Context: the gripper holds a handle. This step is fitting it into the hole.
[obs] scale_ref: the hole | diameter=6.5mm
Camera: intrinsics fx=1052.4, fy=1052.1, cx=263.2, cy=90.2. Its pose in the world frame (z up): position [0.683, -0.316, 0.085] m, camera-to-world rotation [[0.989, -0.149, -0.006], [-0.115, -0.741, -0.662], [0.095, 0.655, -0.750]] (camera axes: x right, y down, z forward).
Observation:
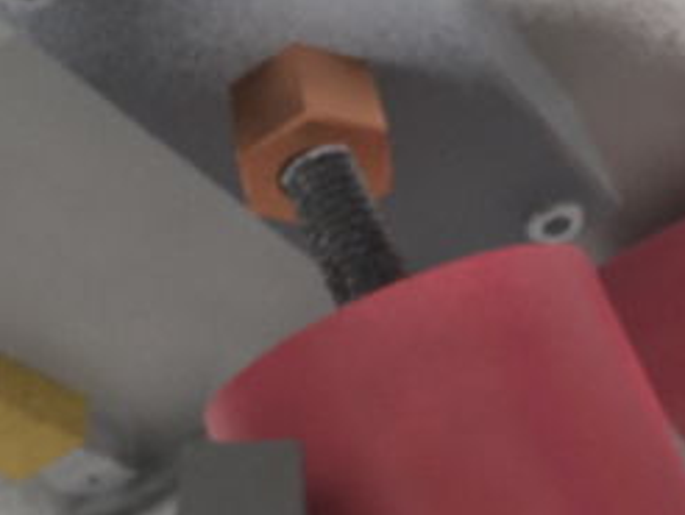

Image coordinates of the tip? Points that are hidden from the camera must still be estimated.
x=316, y=165
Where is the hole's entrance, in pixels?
x=317, y=176
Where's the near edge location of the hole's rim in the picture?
x=312, y=148
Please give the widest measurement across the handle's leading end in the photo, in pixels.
76 px
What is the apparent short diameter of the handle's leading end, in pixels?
32 px
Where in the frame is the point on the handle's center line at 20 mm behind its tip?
x=430, y=417
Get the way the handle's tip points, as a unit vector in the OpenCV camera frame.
[-0.35, -0.80, 0.49]
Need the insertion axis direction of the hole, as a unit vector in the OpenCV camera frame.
[-0.09, -0.66, 0.75]
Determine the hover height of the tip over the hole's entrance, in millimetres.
3 mm
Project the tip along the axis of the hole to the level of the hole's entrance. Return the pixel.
x=311, y=138
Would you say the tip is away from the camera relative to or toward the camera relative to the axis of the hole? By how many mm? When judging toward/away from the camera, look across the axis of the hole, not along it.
Toward, 4 mm
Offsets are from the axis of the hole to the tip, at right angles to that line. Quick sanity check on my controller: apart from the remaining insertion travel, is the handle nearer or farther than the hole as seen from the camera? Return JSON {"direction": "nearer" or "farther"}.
{"direction": "nearer"}
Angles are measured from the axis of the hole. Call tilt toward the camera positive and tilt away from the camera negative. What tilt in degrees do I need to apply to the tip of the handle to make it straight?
-19.0°
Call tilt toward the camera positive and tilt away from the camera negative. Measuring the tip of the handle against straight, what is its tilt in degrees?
+19.0°
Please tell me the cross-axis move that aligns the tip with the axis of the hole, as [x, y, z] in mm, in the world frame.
[0.1, -4.3, 0.0]
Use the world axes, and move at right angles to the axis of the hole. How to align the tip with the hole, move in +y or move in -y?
-y
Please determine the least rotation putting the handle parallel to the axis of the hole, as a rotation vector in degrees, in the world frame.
[-18, -14, 0]
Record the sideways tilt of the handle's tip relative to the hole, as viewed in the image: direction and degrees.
Left, 12.5°
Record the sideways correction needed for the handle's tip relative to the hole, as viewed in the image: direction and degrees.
Right, 12.5°
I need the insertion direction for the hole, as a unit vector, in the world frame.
[0.00, 0.00, -1.00]
